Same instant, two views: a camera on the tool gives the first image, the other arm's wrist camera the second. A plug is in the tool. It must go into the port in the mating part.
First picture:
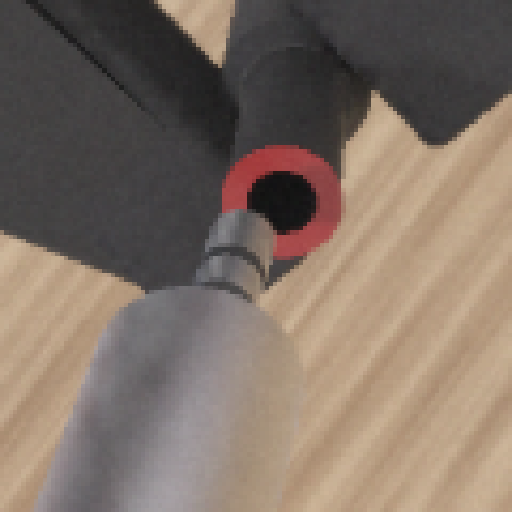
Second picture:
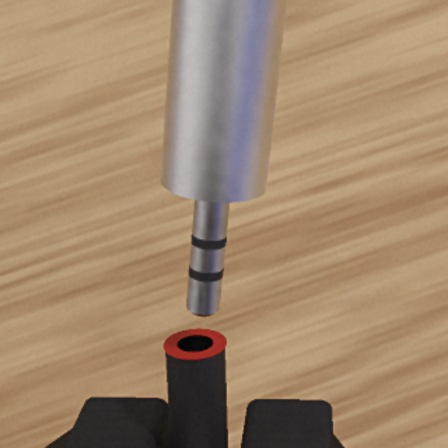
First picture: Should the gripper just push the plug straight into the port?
Not yet. Swing the plug's tail end 5° right and 5° toward the camera, pivoting on its tip. Shift the plug 1.8 mm right. Then guide it straight in.
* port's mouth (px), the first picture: (282, 201)
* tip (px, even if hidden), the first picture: (244, 233)
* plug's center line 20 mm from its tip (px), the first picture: (176, 450)
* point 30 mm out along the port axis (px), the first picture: (247, 494)
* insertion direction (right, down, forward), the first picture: [-0.02, -0.35, 0.94]
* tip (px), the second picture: (202, 311)
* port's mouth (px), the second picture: (195, 343)
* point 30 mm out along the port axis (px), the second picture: (183, 63)
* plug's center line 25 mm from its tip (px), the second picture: (223, 73)
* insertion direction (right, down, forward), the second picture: [-0.01, 0.95, 0.32]
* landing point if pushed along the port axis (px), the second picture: (204, 350)
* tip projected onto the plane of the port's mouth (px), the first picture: (249, 196)
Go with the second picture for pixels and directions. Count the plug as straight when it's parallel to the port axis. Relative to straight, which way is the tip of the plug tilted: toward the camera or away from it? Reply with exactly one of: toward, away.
away
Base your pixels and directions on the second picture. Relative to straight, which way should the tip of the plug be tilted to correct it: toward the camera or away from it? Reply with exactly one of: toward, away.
toward
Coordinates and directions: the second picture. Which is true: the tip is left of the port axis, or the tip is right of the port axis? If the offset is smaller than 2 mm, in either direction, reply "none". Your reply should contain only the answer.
none
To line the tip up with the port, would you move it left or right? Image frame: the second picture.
left
